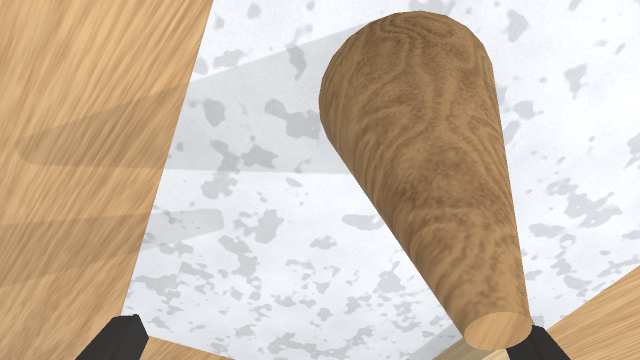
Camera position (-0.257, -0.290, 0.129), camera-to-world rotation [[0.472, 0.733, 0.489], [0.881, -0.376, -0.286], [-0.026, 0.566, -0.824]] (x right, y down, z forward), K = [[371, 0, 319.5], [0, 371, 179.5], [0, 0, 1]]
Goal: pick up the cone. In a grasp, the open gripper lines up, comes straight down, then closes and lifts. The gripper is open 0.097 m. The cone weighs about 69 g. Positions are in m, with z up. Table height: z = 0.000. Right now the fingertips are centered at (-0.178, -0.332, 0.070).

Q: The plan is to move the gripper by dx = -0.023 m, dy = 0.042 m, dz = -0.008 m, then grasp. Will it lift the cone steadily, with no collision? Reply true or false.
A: true

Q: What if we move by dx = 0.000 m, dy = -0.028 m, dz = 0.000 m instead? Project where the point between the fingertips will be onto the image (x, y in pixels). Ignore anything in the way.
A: (238, 355)

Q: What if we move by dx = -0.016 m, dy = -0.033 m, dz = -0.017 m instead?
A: (206, 280)

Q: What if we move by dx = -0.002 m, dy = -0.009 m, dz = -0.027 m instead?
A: (298, 260)

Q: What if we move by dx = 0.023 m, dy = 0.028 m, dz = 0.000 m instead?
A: (453, 349)

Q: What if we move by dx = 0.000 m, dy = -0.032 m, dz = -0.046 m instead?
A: (254, 245)

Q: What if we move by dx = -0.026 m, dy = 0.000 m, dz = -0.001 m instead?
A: (273, 267)

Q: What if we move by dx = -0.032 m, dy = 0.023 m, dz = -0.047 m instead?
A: (344, 121)

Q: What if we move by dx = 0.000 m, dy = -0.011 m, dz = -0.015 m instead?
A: (295, 294)
